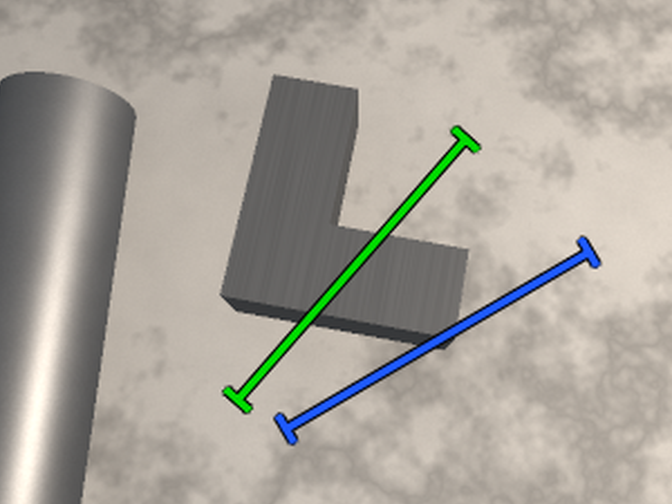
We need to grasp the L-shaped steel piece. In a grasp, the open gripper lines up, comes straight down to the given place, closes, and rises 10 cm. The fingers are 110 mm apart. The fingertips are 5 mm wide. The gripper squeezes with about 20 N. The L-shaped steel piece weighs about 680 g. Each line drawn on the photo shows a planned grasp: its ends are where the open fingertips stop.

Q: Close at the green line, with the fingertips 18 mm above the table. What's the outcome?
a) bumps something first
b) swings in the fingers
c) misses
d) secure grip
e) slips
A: b
